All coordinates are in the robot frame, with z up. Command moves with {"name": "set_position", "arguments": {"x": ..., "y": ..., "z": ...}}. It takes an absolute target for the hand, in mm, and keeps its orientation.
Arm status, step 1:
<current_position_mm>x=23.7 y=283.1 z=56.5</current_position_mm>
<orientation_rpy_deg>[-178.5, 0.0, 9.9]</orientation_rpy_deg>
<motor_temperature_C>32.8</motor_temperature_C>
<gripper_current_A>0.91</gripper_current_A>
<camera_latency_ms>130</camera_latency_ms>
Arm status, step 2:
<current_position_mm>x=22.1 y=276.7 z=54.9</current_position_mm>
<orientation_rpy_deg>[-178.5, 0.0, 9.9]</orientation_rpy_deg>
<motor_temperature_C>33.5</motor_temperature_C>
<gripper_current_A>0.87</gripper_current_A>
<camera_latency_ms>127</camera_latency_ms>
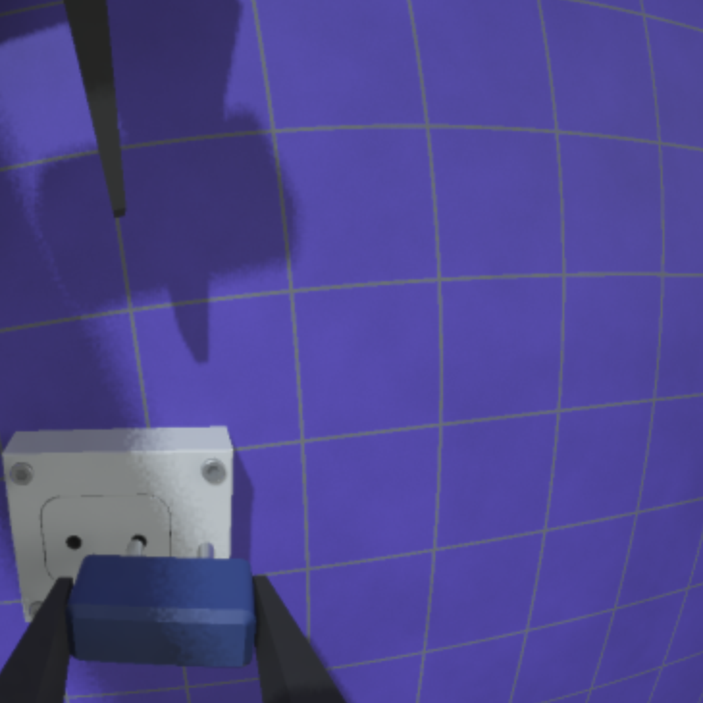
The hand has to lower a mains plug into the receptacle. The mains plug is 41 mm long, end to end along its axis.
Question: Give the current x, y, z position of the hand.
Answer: x=22.1 y=276.7 z=54.9
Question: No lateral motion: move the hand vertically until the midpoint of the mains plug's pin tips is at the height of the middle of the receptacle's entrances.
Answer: {"name": "set_position", "arguments": {"x": 22.1, "y": 276.7, "z": 41.8}}
